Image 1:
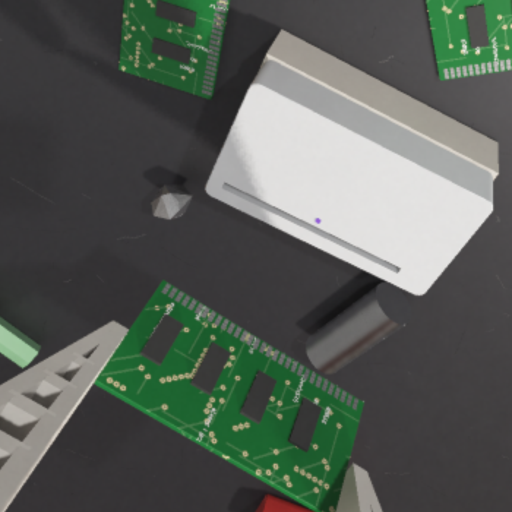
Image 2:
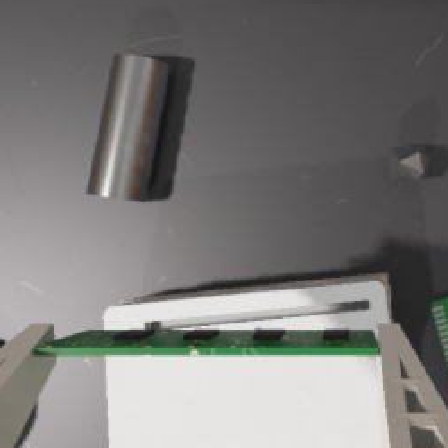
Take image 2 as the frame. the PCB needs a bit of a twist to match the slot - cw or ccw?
ccw
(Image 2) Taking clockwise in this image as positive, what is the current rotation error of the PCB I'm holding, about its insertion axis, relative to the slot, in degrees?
+6°
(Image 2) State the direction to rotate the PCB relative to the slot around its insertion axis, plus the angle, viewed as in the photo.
counterclockwise, 6°
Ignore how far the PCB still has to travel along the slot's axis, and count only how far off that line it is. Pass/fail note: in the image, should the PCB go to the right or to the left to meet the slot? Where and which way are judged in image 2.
To the left
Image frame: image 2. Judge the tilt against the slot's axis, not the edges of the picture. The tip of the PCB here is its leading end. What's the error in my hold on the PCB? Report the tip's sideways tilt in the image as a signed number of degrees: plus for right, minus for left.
-4°
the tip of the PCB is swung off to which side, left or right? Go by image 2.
left
